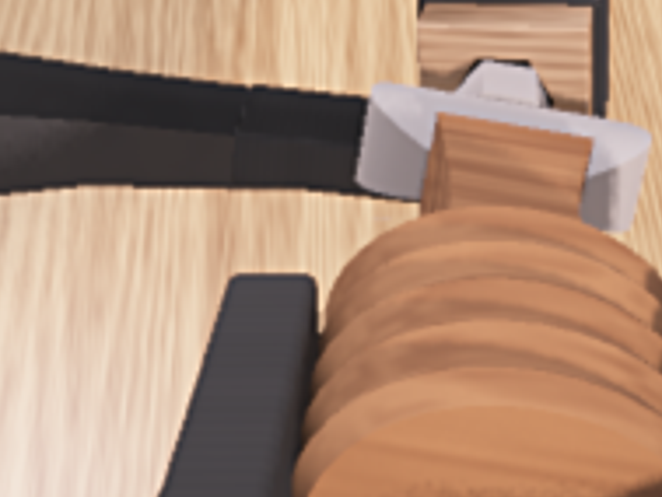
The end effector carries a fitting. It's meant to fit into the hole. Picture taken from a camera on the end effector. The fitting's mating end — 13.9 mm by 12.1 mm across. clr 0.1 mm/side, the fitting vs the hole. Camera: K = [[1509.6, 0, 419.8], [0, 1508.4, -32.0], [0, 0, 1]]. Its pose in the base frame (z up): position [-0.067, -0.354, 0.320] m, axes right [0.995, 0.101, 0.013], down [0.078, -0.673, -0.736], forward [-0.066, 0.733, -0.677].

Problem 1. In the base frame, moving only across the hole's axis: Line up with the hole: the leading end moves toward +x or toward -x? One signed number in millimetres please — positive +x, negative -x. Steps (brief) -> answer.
Move to the right ≈ 0.1 mm, along [0.98, -0.14, -0.13]
Move away from the viewer ≈ -0.1 mm, along [-0.17, -0.39, -0.91]
x: 0.1 × 0.98 + -0.1 × -0.17 = 0.1 mm
Answer: 0.1
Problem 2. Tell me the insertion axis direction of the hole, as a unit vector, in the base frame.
[0.07, 0.91, -0.40]
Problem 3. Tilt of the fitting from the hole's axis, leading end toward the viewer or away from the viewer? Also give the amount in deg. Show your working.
Leading end at [501, 103]
50 mm back along its center line: [505, 294]
If it were straight, that would be at [449, 293]
The difference has a component of 13.1 px toward the viewer
At about 8.37 px/mm, that's 13.1 / 8.37 = 1.6 mm
Its back end leans asin(1.6 / 50) = 2° that way, so its leading end points away from the viewer
Answer: away, 2°
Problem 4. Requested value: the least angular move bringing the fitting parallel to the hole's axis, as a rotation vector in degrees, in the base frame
[1, -3, -6]
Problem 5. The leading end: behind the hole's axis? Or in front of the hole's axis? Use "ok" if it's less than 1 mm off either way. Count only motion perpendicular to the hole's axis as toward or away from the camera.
ok
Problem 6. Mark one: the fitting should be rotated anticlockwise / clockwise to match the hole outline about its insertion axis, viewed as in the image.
anticlockwise
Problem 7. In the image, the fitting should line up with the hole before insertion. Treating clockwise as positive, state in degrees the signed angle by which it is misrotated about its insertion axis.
+12°
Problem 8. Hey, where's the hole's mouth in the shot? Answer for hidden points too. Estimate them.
[502, 100]
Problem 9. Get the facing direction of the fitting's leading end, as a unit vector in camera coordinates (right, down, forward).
[0.04, -0.31, 0.95]
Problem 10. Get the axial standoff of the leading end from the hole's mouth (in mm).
0.9 mm
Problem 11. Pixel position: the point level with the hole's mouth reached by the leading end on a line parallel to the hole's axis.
[502, 101]
